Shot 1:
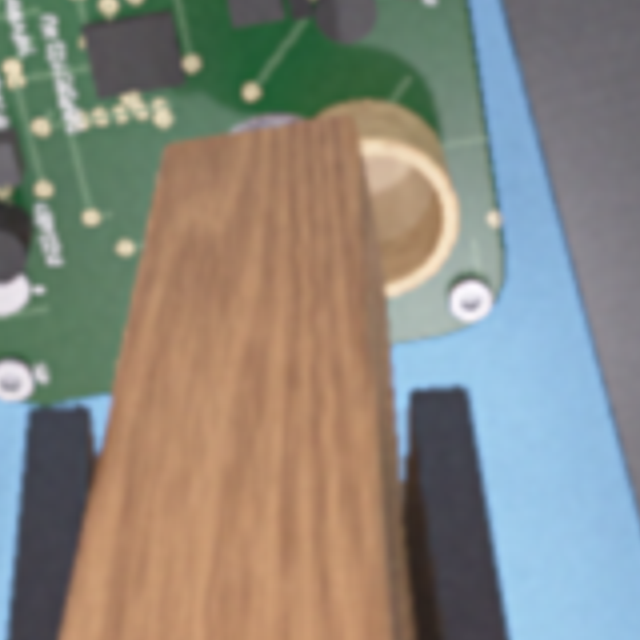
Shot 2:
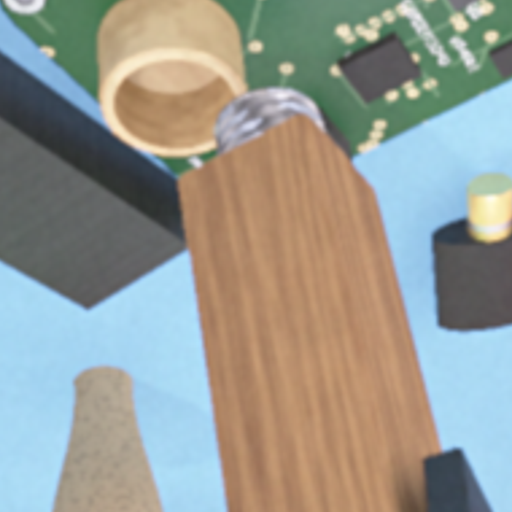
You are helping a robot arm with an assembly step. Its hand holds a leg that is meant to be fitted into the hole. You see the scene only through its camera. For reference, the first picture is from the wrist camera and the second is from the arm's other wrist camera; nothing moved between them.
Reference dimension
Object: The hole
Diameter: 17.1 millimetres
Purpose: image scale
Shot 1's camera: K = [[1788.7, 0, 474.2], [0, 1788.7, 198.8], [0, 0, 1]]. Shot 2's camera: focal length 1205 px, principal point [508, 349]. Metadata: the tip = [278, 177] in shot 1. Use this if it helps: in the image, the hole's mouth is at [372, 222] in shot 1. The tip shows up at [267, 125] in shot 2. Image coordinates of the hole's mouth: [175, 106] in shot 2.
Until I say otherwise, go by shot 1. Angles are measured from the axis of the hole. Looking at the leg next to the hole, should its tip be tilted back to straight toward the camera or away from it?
Its tip should be tilted back toward the camera.
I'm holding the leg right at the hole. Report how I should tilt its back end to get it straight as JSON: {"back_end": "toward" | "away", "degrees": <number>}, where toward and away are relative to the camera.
{"back_end": "away", "degrees": 2}
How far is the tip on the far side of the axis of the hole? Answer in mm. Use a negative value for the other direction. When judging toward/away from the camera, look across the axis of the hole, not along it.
-8
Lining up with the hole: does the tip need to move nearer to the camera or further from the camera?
further
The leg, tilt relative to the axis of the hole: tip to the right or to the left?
right
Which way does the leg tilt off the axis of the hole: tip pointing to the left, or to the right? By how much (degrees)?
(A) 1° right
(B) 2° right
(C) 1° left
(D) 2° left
B
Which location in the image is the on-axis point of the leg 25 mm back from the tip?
[273, 267]
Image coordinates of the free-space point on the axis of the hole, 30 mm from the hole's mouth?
[390, 344]
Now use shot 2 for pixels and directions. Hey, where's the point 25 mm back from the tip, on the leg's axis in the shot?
[294, 257]
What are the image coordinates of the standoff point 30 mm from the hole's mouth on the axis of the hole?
[189, 266]
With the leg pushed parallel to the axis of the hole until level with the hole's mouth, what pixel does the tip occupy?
[266, 114]
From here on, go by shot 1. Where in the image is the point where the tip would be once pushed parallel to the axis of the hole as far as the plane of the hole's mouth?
[278, 168]
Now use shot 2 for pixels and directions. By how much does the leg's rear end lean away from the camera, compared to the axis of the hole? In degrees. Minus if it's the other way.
+1
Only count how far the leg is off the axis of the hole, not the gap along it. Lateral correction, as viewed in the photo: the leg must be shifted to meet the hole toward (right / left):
Left
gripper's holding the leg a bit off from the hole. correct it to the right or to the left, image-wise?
to the left
